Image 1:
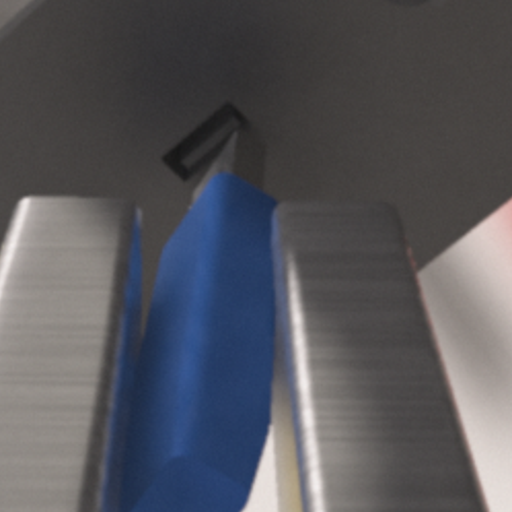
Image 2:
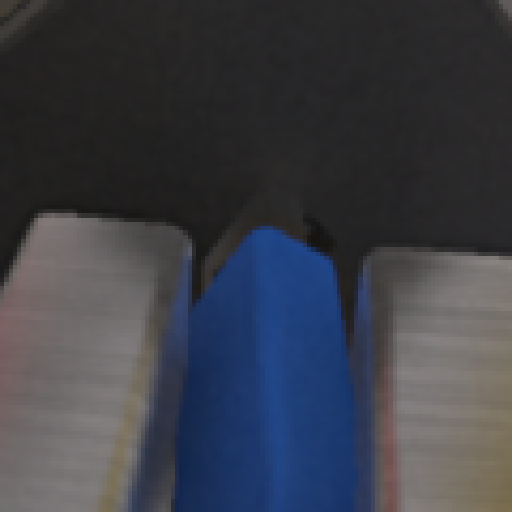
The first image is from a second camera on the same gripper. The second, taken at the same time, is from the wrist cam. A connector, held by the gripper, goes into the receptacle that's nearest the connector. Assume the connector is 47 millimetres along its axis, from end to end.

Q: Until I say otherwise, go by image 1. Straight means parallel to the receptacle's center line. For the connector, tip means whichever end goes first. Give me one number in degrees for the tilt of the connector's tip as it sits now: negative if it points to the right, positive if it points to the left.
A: -8°

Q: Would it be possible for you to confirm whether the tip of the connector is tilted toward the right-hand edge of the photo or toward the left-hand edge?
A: It is tilted toward the right-hand edge.

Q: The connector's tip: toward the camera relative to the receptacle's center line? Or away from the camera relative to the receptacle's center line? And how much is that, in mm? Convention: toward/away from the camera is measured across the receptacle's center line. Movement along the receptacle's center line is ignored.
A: away, 4 mm

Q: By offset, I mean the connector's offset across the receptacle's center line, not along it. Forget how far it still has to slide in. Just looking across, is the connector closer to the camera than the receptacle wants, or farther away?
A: farther away

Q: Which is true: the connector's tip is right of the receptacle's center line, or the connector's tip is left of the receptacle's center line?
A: right

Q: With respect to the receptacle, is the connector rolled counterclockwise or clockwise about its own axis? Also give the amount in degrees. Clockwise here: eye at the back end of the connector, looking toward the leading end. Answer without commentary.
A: counterclockwise, 17°

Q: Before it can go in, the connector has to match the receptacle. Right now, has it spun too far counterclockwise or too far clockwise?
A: counterclockwise

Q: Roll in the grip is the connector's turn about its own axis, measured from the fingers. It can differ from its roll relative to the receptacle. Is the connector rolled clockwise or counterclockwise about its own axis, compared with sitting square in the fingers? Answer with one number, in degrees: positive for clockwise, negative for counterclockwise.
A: 29
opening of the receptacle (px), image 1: [206, 142]
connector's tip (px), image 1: [229, 169]
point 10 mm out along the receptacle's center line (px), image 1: [208, 188]
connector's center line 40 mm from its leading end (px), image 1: [190, 441]
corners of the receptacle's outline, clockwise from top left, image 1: [159, 159], [228, 100], [254, 125], [184, 183]
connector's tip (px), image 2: [250, 231]
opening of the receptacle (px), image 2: [278, 258]
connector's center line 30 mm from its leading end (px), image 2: [262, 428]
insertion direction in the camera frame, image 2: [0.07, -0.55, 0.84]
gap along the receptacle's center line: 1 mm
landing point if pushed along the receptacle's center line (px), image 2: [251, 227]
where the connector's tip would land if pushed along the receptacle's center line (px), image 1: [229, 165]
